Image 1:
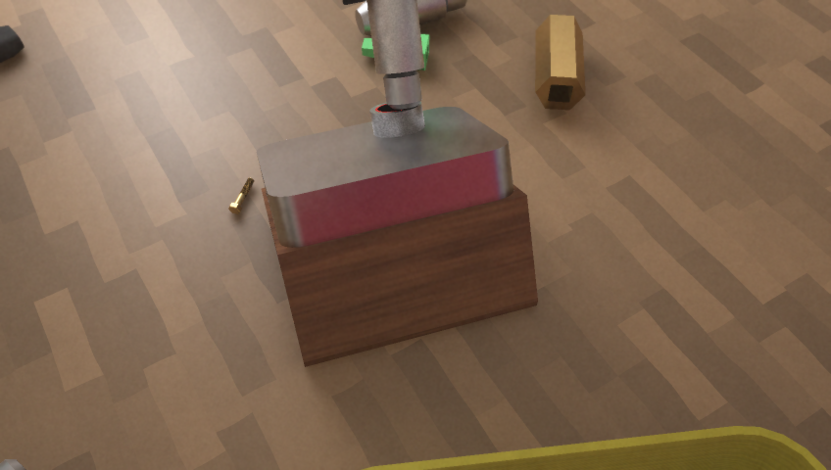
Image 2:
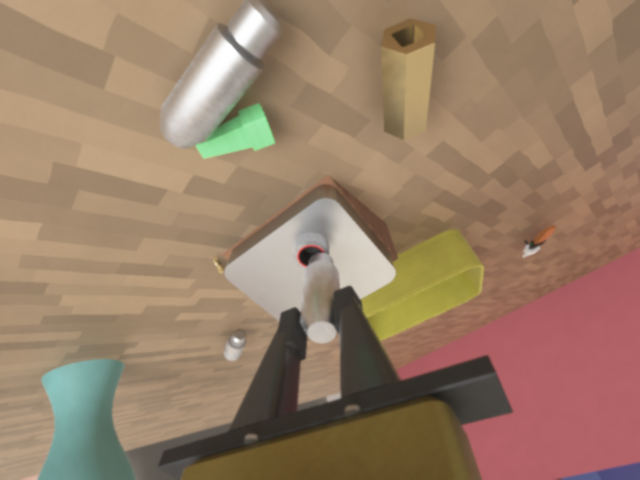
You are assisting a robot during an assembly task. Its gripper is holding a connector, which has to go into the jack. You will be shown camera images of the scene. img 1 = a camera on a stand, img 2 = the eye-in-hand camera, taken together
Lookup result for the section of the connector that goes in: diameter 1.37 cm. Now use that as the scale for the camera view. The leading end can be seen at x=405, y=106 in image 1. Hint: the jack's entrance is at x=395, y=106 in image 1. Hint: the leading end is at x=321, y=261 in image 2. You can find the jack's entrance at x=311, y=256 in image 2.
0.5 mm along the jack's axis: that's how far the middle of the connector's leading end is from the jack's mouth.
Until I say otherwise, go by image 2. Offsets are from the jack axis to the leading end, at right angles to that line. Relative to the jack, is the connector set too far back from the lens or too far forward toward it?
Too far back from the lens, 2.8 mm.

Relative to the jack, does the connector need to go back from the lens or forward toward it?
Forward toward the lens, 2.8 mm.

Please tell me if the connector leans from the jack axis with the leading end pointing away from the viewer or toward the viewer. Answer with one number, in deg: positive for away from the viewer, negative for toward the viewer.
5

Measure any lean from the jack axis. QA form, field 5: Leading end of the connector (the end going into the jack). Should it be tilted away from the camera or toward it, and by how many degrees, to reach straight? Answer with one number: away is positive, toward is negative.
-5°
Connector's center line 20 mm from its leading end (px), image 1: x=398, y=53
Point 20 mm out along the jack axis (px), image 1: x=387, y=55
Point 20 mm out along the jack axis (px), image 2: x=310, y=280
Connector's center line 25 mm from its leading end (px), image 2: x=321, y=288
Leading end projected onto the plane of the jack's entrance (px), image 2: x=321, y=260
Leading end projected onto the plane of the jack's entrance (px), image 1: x=405, y=108

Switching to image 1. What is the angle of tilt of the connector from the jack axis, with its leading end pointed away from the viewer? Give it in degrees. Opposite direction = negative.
-5
